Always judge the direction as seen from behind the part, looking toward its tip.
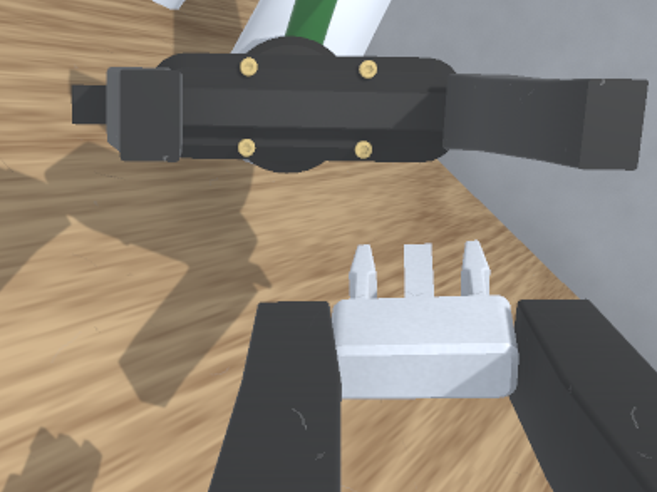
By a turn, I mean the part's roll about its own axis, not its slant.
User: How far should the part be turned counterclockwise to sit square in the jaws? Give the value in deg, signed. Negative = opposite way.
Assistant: -5
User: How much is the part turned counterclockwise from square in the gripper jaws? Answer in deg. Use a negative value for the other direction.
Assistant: 5
